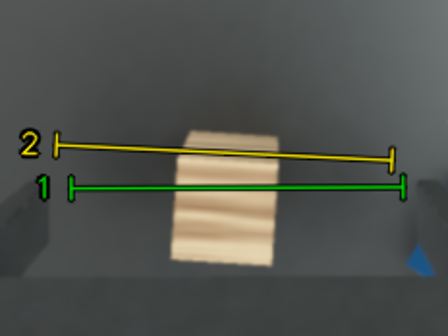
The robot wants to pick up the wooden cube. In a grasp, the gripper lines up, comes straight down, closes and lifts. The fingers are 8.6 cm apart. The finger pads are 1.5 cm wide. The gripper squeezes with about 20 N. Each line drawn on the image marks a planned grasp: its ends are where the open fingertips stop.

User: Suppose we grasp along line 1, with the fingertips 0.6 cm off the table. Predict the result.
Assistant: It's held firmly, and lifts cleanly.
